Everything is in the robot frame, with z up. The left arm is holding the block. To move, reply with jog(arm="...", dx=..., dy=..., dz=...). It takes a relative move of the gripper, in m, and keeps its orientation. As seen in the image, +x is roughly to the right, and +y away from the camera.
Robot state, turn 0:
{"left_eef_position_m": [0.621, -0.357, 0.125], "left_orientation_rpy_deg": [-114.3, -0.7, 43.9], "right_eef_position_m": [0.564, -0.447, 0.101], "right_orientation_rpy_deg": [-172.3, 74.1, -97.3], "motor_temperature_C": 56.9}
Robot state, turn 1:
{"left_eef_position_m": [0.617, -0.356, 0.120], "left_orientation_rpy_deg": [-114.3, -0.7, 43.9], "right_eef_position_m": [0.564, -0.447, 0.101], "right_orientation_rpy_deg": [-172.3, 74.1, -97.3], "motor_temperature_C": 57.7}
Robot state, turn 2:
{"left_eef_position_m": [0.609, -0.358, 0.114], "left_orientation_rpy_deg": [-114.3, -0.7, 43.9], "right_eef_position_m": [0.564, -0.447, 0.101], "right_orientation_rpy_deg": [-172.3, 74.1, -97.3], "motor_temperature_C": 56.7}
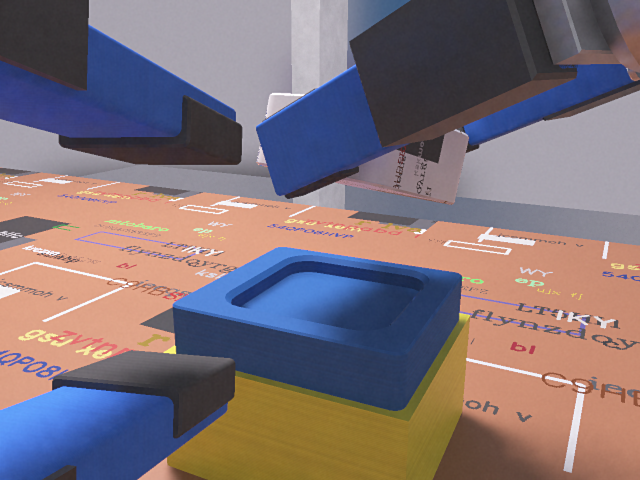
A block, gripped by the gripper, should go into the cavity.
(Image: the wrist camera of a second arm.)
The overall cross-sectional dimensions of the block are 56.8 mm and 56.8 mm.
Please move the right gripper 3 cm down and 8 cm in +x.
jog(arm="right", dx=0.080, dy=0.000, dz=-0.030)
